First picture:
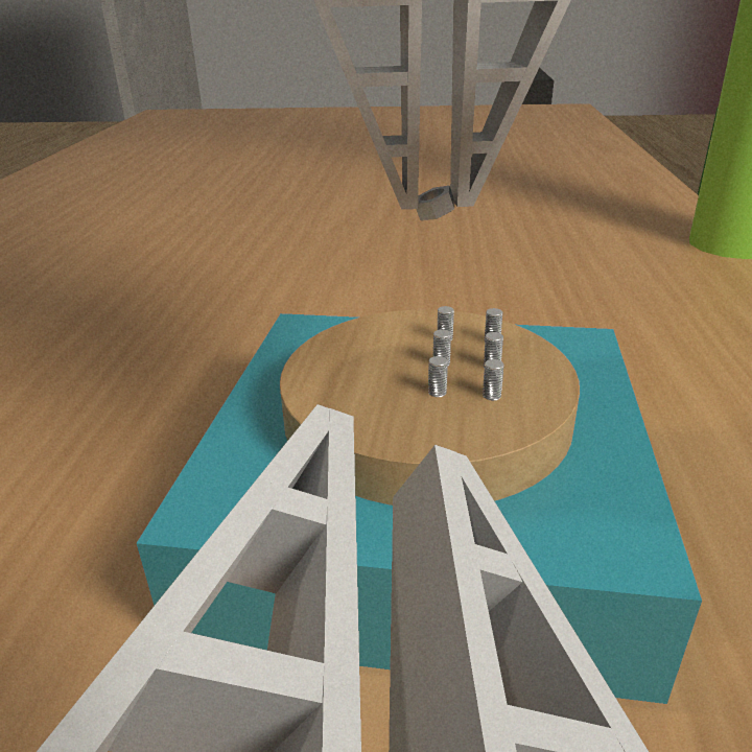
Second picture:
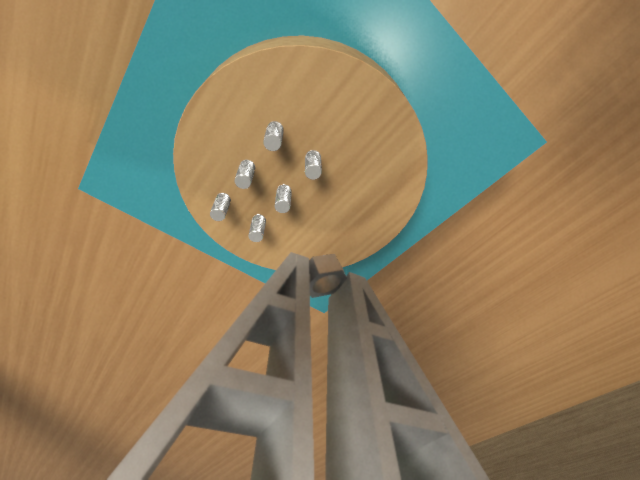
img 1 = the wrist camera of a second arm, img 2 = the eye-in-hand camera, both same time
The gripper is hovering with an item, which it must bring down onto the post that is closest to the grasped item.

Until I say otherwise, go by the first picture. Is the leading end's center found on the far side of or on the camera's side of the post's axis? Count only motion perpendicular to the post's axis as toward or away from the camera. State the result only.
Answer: Camera's side

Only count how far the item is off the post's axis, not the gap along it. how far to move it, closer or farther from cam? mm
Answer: farther, 1 mm

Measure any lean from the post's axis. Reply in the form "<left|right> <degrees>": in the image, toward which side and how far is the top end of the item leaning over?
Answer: left 20.2

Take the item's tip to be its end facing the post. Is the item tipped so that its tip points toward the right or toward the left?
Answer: Its tip points toward the right.

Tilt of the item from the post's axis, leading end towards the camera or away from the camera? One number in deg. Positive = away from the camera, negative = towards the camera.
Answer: 2.7
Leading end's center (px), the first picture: (438, 212)
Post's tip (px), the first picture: (438, 360)
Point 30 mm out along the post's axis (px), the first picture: (441, 268)
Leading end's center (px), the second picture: (319, 267)
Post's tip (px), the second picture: (313, 172)
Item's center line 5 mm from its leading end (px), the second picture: (326, 284)
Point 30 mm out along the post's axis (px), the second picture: (313, 225)
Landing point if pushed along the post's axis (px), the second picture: (317, 172)
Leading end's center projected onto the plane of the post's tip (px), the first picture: (434, 361)
